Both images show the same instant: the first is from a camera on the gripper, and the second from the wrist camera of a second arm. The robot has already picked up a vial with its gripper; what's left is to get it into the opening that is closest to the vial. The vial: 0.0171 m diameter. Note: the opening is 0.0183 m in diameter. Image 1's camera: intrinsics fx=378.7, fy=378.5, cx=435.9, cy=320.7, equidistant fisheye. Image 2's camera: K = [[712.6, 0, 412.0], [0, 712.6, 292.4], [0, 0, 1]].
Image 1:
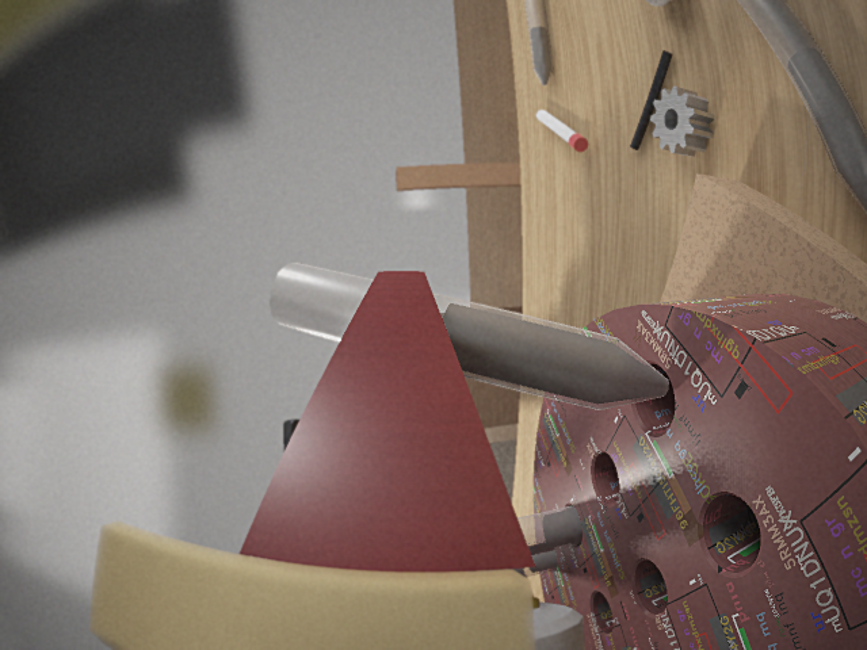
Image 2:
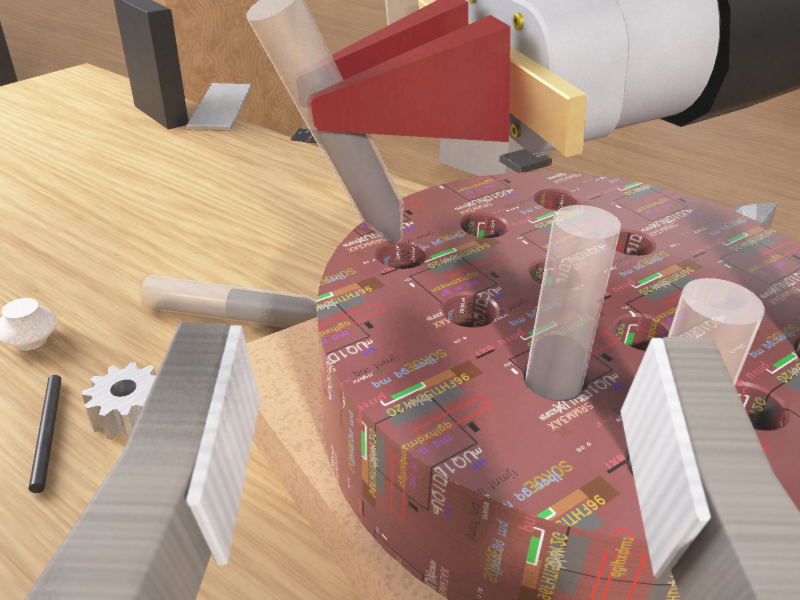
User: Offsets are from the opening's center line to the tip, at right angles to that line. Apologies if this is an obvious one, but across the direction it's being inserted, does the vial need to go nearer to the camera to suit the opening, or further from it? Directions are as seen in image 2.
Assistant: nearer

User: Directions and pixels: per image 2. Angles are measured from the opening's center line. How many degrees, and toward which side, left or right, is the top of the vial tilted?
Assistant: 23 degrees, left

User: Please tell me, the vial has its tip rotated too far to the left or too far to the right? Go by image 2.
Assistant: Too far to the right.

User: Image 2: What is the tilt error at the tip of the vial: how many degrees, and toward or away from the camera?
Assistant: 11° away from the camera

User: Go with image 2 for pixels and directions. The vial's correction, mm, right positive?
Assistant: 2 mm
